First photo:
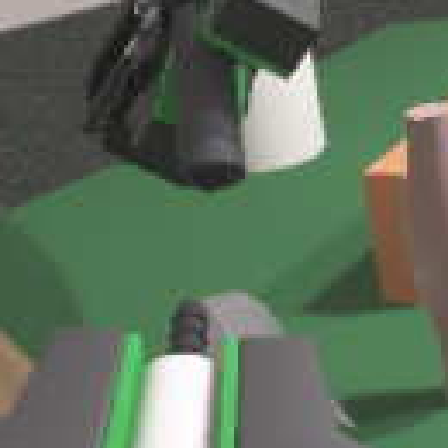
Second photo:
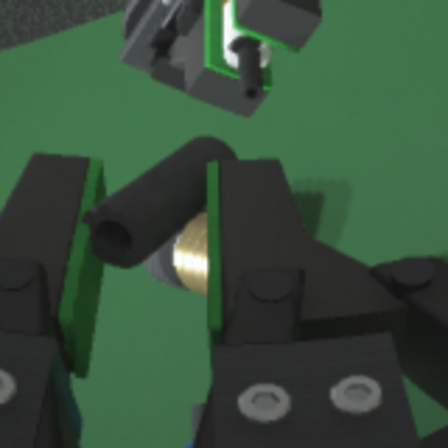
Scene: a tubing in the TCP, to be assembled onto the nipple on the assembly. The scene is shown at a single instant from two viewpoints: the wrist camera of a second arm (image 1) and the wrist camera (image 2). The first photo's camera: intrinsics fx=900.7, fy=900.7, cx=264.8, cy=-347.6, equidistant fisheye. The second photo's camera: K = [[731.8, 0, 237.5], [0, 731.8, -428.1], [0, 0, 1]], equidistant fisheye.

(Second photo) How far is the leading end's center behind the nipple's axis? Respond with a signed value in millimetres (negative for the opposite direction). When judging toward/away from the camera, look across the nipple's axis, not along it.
-2.3
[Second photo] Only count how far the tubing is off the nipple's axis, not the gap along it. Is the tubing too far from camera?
No
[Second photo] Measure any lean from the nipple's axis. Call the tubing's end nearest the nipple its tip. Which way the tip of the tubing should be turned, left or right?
It should be turned to the left.
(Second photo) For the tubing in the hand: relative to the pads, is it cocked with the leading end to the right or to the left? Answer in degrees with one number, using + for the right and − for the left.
22
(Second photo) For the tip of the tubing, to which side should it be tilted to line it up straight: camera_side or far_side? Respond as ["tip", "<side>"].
["tip", "camera_side"]
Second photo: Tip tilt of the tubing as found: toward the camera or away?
As found, the tip is tilted 22° away from the camera.
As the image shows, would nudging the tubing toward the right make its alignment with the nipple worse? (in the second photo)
No
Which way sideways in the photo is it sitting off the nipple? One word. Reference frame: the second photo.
left
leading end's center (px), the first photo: (213, 177)
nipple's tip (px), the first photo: (191, 309)
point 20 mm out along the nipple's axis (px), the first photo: (201, 221)
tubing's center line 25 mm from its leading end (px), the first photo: (202, 39)
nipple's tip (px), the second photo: (252, 92)
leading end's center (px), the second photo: (210, 161)
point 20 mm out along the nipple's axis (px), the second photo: (259, 165)
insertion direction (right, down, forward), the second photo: [-0.04, 0.04, 1.00]
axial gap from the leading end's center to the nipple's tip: 20.9 mm
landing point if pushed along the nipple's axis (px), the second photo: (209, 84)
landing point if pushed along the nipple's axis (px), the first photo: (204, 266)
